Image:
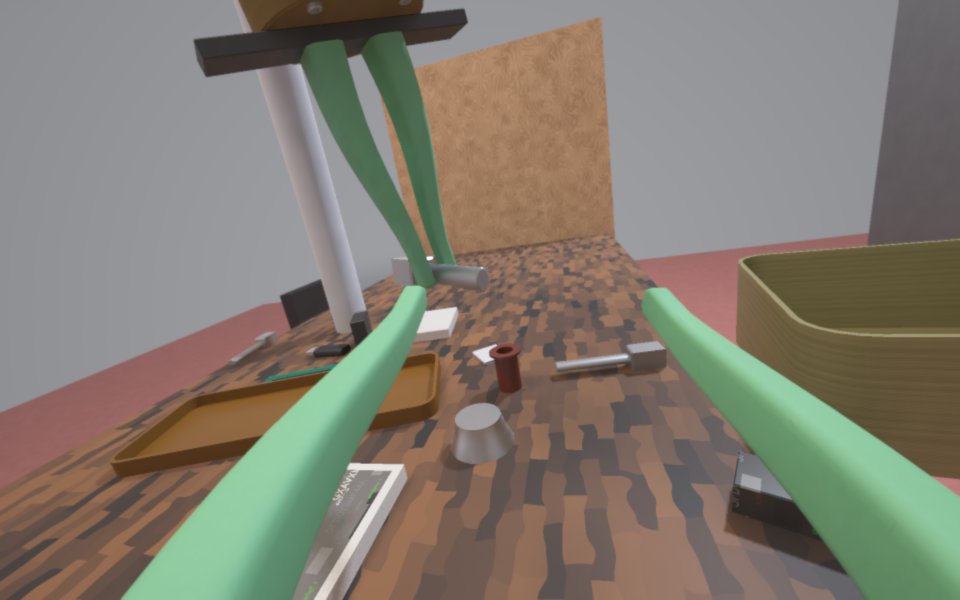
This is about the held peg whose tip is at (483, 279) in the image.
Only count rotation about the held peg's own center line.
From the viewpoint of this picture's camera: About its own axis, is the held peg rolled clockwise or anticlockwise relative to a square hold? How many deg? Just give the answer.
Clockwise, 17°
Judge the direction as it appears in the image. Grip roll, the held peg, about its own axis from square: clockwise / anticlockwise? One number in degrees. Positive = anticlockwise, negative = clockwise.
-17
